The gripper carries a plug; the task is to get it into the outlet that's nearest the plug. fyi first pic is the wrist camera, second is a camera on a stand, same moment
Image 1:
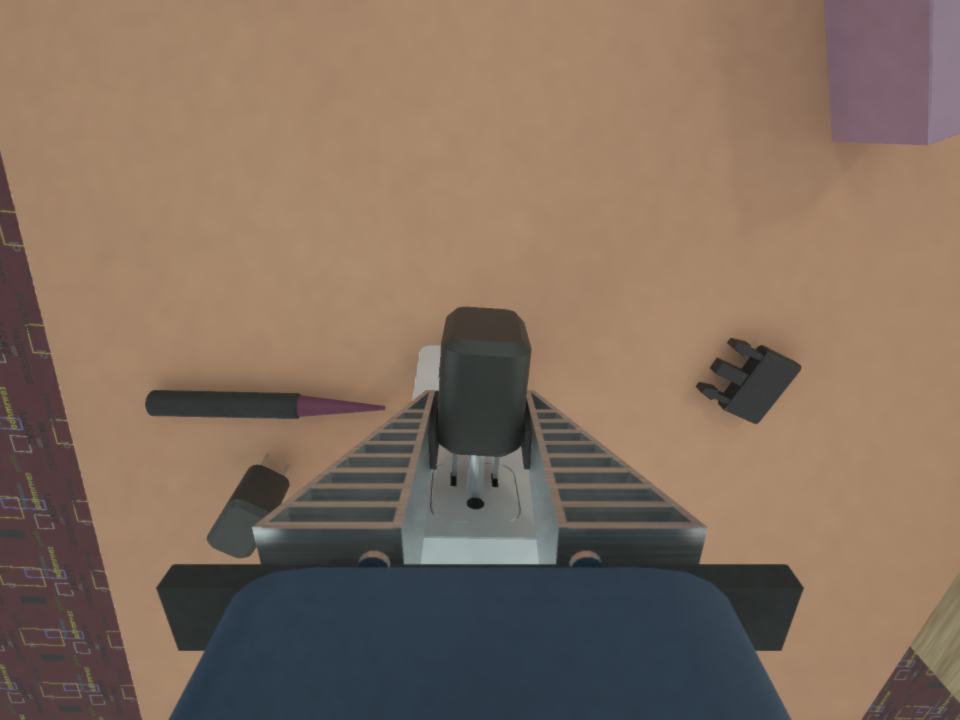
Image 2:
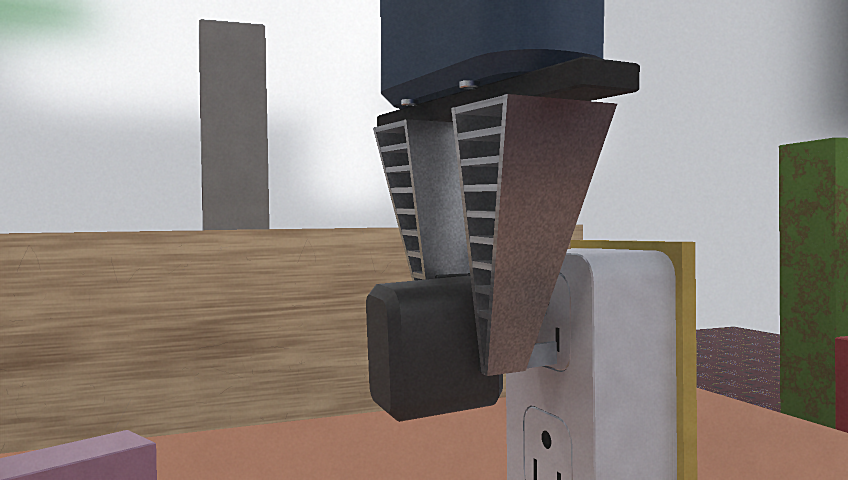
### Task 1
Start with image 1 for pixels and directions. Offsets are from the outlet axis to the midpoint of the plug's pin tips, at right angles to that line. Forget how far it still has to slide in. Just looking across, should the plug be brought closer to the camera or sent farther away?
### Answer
closer
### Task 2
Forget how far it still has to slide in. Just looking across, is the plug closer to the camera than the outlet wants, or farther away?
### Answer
farther away
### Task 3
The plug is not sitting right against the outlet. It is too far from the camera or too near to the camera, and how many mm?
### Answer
Too far from the camera, by 3.3 mm.
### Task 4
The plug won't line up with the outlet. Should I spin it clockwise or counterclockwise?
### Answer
Spin it 3° counterclockwise.
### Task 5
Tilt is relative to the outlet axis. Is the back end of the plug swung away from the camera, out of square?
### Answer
Yes
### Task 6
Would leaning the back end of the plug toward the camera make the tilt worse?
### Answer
No
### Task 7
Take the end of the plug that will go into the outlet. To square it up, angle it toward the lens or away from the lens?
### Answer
Away from the lens
